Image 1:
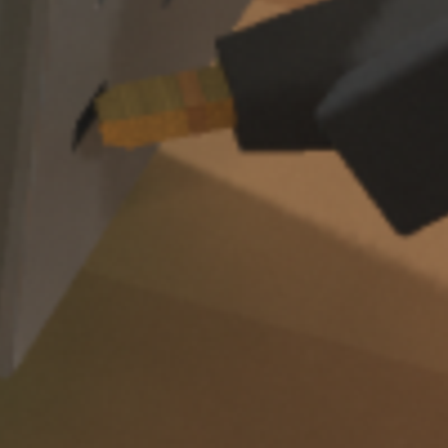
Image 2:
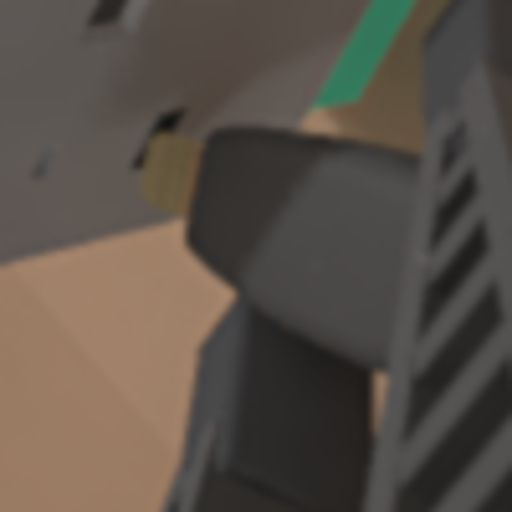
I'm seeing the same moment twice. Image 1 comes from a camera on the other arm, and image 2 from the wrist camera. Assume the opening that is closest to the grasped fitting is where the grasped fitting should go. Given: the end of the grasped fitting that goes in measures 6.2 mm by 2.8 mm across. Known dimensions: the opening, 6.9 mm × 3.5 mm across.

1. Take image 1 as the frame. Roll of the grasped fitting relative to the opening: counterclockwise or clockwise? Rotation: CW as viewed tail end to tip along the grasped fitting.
Clockwise
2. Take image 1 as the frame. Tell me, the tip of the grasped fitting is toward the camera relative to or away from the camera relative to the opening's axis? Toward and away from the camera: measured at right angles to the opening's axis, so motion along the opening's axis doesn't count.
Toward
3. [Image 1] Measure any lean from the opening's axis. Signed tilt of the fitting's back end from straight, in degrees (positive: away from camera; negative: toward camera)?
+16°
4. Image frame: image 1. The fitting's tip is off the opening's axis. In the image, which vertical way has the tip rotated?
Down
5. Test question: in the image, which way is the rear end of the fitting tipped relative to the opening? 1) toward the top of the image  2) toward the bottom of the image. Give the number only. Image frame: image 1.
1
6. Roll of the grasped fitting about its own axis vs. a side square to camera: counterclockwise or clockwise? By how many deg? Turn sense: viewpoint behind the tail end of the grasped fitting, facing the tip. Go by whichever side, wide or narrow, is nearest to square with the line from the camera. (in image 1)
Can't tell exactly from this view: probably between 5° counterclockwise and 34° counterclockwise. A closer look or another angle would help.
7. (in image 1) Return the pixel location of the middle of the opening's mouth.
[89, 115]
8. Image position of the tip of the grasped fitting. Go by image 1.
[99, 121]
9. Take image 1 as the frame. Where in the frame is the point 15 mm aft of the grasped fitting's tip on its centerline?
[274, 86]
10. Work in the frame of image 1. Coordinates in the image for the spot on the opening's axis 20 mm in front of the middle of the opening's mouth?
[309, 186]
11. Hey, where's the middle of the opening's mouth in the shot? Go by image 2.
[158, 139]
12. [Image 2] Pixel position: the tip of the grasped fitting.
[153, 164]
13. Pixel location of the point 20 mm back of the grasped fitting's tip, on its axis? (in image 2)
[288, 217]
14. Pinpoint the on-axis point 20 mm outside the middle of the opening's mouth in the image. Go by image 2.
[301, 292]
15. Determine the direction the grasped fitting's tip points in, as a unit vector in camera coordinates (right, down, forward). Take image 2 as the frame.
[-0.67, -0.19, 0.71]
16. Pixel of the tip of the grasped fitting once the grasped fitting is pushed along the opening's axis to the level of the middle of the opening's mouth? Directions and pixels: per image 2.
[143, 153]
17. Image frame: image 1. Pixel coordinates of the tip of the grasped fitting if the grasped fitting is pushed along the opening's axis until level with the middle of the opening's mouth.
[83, 116]
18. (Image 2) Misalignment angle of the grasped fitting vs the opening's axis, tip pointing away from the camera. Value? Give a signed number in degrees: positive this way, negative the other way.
+30
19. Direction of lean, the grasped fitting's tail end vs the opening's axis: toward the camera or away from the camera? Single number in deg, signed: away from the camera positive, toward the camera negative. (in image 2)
-30
